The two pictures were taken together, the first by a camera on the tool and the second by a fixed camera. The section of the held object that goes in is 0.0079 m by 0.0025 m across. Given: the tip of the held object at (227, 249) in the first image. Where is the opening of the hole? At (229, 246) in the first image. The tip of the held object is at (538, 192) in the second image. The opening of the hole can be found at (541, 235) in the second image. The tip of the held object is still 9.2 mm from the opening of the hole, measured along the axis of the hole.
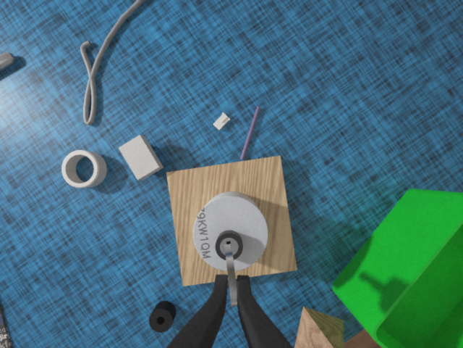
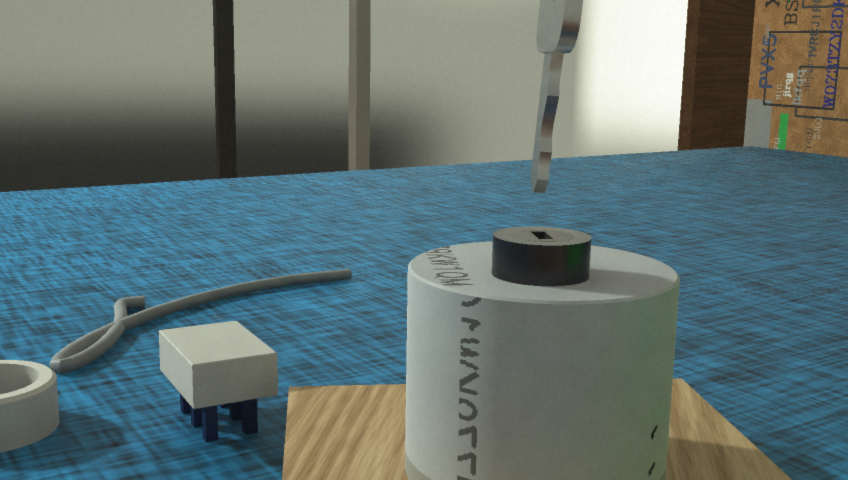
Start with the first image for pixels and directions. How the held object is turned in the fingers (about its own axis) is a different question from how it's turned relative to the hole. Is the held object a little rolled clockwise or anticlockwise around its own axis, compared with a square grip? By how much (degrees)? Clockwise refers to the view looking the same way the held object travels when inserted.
Anticlockwise, 8.1 degrees
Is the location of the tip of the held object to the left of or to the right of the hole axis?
Left
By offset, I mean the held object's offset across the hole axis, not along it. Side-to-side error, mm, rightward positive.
-1.2 mm
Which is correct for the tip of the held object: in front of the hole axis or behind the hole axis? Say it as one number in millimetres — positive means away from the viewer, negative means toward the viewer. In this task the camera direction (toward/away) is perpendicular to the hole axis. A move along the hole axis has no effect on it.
-1.1
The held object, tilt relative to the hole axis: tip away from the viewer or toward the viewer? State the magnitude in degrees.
Away, 2.9 degrees
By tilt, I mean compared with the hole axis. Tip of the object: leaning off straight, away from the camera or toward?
Away
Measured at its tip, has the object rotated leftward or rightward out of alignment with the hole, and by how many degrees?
Leftward, 4.2°
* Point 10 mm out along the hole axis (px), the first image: (228, 251)
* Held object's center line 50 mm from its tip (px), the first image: (231, 278)
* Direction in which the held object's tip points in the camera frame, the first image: [-0.06, 0.04, 1.00]
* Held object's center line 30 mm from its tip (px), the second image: (554, 50)
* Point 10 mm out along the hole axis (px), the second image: (543, 189)
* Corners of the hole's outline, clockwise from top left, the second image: (530, 231), (544, 231), (553, 239), (539, 239)
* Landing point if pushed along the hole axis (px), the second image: (536, 234)
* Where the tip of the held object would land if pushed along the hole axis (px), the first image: (227, 245)
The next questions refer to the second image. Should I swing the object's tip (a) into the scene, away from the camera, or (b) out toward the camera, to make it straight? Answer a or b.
a
